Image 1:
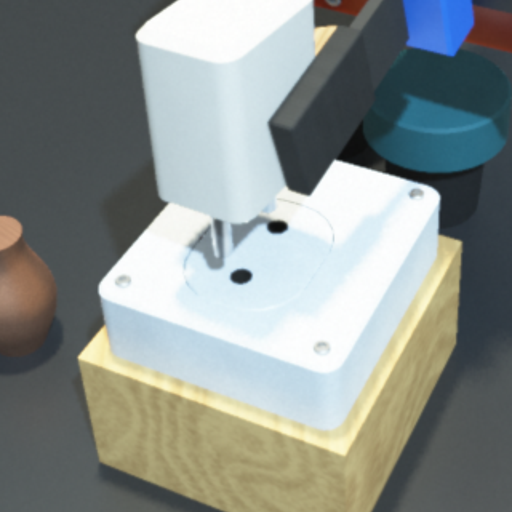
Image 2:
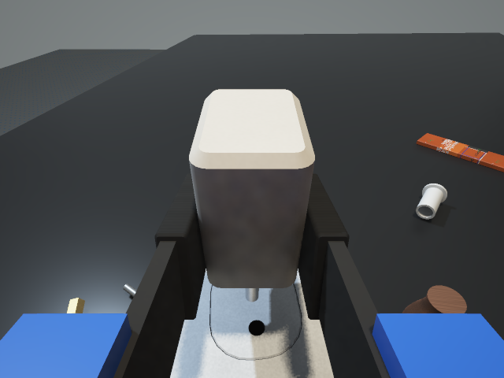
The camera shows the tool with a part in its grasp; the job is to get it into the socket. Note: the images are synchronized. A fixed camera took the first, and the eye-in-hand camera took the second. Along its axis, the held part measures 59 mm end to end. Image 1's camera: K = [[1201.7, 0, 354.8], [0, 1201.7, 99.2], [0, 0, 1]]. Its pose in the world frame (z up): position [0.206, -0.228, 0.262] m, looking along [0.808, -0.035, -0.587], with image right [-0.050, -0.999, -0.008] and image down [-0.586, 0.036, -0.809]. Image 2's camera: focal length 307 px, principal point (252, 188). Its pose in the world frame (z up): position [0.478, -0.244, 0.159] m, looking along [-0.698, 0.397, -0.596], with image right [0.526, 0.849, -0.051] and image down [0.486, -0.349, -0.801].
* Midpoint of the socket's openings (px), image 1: (259, 251)
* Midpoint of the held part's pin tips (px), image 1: (246, 230)
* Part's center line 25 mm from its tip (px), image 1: (238, 142)
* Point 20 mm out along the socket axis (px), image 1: (255, 188)
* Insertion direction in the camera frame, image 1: [0.01, 0.81, 0.59]
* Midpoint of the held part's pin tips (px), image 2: (251, 272)
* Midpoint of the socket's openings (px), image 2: (254, 302)
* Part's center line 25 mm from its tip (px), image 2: (251, 222)
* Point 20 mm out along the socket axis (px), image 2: (251, 265)
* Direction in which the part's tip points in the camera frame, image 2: [0.00, 0.77, 0.64]
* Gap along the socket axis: 11 mm
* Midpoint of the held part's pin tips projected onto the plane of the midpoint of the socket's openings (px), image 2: (253, 290)
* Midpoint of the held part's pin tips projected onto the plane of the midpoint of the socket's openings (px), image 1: (249, 264)

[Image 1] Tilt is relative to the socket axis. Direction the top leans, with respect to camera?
Away from the camera.

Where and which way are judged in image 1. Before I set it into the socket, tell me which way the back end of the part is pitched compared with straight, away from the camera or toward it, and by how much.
Away from the camera by 4.2°

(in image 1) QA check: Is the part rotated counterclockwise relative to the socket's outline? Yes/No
No

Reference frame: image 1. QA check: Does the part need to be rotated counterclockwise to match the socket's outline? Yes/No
Yes

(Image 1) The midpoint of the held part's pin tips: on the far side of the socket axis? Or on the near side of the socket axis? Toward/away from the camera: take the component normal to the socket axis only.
Near side

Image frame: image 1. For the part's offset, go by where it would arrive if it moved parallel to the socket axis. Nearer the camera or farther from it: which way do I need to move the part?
Farther from it.
